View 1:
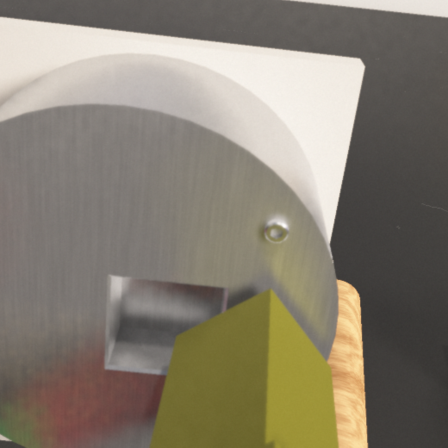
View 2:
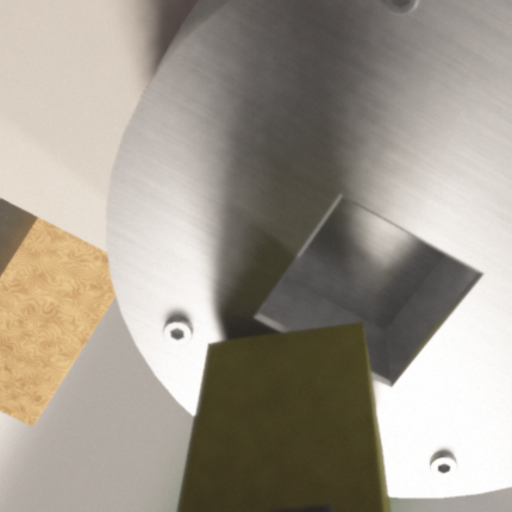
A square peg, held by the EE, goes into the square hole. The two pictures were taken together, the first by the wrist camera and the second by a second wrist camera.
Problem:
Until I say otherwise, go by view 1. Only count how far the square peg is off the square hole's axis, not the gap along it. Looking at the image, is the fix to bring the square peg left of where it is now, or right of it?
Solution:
The fix is to bring it left.
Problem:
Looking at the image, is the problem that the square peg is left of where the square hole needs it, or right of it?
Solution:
It's right of it.
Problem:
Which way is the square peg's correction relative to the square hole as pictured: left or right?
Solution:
Left
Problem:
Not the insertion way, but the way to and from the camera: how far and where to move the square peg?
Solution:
0.8 mm closer to the camera
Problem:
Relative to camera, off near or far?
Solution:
Far
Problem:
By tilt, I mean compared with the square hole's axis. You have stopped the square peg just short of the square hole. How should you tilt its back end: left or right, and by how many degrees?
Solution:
Right, 3°
